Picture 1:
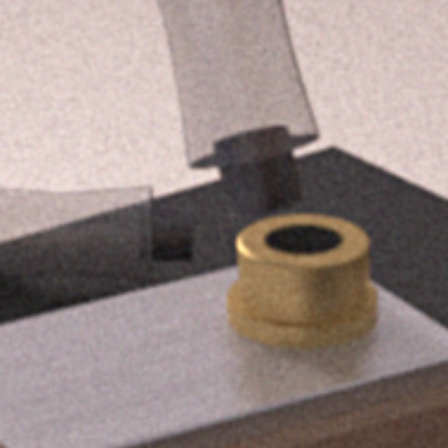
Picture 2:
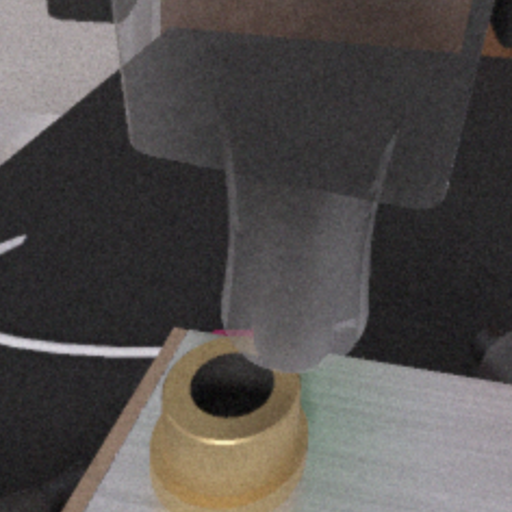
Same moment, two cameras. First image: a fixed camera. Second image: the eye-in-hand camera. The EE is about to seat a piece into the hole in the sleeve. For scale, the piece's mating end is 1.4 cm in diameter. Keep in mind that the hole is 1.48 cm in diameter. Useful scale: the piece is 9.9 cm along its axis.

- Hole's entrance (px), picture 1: (303, 239)
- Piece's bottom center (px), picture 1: (266, 207)
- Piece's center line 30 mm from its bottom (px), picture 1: (229, 44)
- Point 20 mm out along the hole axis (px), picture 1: (304, 138)
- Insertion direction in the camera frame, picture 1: [0.02, 0.88, 0.47]
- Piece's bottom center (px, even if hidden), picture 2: (293, 335)
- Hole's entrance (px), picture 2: (232, 383)
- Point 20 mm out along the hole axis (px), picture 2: (236, 287)
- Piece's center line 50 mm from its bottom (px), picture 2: (309, 125)
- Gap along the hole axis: 9.7 mm
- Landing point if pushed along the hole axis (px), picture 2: (290, 380)
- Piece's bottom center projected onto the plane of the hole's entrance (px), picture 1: (266, 256)

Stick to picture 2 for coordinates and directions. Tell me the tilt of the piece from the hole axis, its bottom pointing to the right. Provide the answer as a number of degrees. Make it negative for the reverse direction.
1

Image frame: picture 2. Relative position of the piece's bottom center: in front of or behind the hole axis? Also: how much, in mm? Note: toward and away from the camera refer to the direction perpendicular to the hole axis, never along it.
Behind, 0.3 mm

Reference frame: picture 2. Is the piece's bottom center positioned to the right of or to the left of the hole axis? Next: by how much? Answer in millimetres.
Right, 10.2 mm

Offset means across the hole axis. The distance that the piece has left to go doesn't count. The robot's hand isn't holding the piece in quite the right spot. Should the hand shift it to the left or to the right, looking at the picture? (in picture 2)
It should shift it to the left.

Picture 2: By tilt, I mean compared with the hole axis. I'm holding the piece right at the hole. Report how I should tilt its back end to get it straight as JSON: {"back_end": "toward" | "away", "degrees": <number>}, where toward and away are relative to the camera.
{"back_end": "away", "degrees": 18}

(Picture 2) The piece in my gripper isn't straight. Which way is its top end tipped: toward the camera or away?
Toward the camera.

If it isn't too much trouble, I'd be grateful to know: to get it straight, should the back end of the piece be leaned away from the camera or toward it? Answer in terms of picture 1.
Toward
